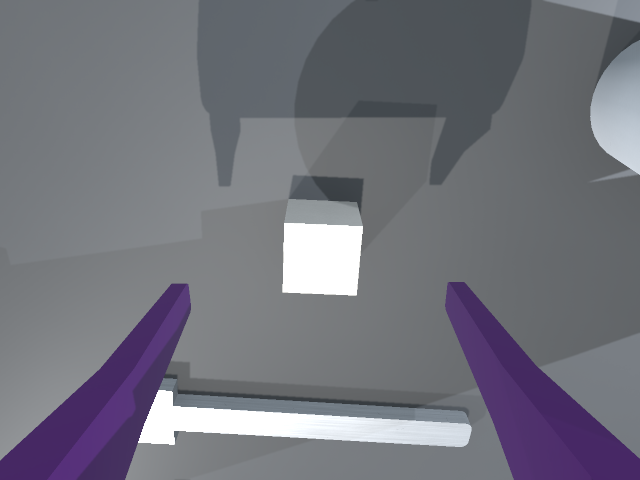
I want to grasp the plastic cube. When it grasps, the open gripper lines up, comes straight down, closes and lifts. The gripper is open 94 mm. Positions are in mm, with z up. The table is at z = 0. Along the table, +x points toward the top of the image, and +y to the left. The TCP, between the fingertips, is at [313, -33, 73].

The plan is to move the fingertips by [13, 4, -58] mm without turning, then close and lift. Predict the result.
It's held firmly, and lifts cleanly.

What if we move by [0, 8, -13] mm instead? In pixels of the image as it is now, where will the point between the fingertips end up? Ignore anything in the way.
[297, 278]

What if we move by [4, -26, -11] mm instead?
[385, 271]
